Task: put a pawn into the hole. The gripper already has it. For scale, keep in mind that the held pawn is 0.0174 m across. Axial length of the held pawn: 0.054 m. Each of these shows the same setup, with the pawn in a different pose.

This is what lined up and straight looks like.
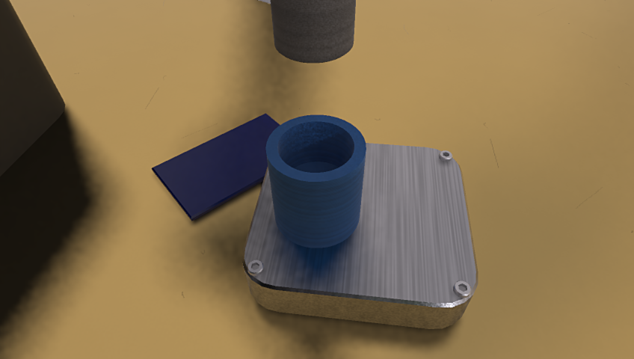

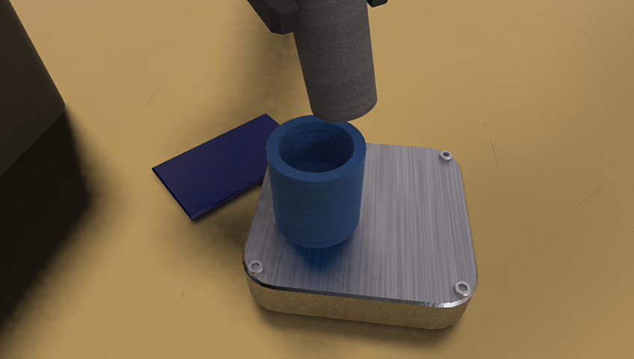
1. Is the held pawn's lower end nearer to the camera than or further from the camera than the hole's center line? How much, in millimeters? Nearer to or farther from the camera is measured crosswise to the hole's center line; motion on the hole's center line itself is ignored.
Further, 4.6 mm
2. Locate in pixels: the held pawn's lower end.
(343, 103)
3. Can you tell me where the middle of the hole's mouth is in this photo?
(315, 145)
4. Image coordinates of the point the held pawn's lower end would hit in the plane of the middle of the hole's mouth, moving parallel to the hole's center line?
(342, 134)
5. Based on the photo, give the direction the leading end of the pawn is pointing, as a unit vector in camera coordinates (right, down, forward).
[0.19, 0.72, 0.66]

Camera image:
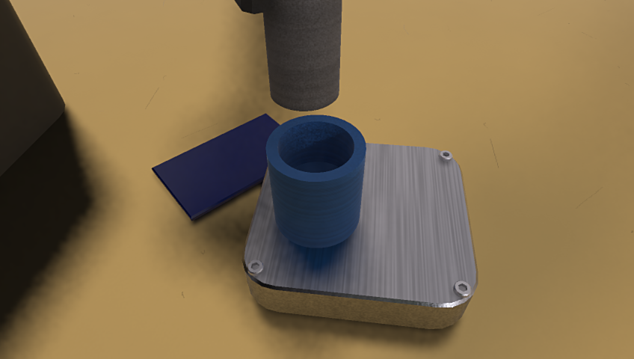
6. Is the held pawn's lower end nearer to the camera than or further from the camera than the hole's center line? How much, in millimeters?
Further, 3.8 mm
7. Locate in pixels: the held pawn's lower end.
(304, 93)
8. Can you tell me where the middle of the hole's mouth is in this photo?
(315, 145)
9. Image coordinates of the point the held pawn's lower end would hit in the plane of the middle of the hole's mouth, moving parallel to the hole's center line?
(306, 136)
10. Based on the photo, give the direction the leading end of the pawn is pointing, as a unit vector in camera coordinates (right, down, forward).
[0.01, 0.74, 0.67]

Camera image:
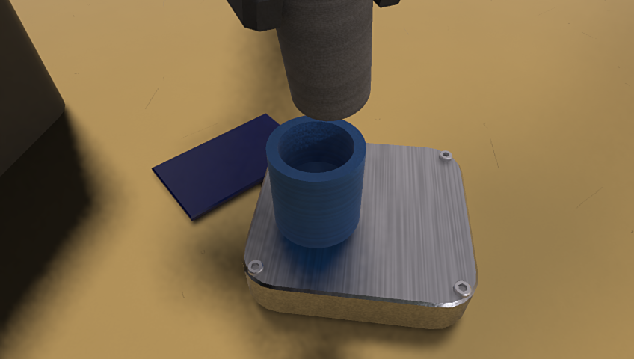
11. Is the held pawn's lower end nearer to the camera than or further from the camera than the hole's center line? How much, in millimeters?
Nearer, 7.9 mm
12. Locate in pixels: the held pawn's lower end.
(330, 90)
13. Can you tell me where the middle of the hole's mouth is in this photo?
(315, 145)
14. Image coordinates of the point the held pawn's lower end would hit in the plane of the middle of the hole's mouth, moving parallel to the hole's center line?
(329, 165)
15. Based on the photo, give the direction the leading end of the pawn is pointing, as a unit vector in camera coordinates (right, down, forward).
[0.09, 0.48, 0.87]

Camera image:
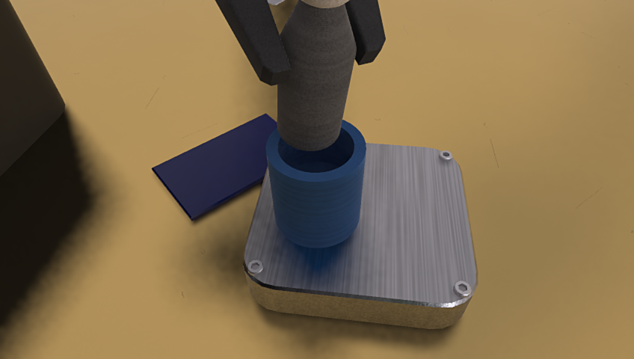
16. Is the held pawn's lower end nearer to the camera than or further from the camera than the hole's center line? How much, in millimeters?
Further, 5.2 mm
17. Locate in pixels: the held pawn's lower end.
(308, 126)
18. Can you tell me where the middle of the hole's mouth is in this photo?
(315, 145)
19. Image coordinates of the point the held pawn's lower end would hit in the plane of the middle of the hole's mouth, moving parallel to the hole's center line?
(309, 133)
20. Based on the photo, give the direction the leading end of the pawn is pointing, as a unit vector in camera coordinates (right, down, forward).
[-0.08, 0.53, 0.84]

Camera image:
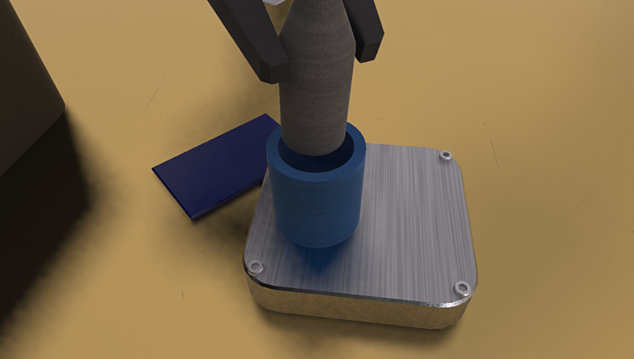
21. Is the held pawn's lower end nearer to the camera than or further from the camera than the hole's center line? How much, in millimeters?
Further, 2.6 mm
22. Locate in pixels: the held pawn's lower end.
(313, 133)
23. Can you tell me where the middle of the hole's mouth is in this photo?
(315, 145)
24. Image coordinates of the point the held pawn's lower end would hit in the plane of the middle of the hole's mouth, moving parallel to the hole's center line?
(313, 139)
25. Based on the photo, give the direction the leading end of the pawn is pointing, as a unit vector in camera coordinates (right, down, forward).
[-0.03, 0.63, 0.78]

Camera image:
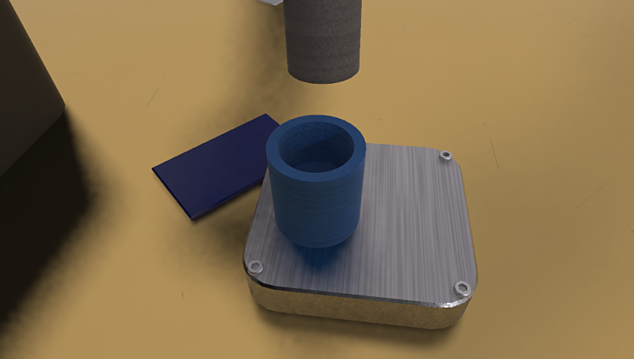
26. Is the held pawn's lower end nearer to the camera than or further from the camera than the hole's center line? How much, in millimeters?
Further, 4.6 mm
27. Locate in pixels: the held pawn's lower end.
(323, 69)
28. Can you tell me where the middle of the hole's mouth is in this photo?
(315, 145)
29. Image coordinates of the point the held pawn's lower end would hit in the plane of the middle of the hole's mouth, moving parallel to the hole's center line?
(323, 134)
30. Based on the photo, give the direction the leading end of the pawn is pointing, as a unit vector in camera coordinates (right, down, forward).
[0.02, 0.79, 0.61]

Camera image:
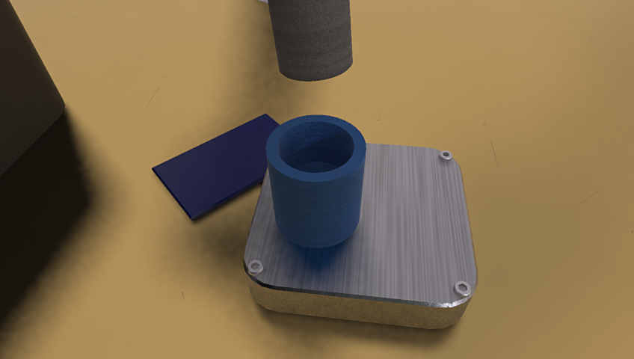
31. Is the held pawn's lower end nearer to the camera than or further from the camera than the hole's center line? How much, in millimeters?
Further, 2.0 mm
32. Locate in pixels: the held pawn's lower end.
(315, 66)
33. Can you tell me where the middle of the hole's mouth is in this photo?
(315, 145)
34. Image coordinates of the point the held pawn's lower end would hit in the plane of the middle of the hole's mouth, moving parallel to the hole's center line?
(317, 140)
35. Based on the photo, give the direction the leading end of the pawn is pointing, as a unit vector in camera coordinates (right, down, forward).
[0.10, 0.79, 0.61]
